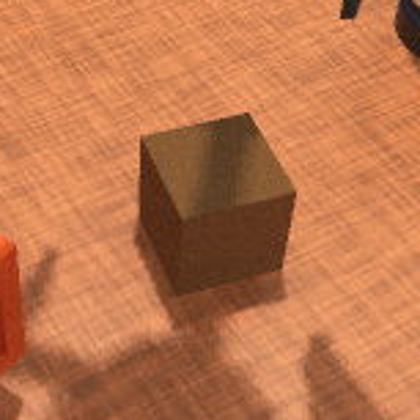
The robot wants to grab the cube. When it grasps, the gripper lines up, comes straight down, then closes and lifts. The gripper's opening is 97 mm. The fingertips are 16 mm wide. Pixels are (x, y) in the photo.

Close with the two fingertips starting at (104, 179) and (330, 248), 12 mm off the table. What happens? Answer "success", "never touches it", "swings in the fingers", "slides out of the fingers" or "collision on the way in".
success
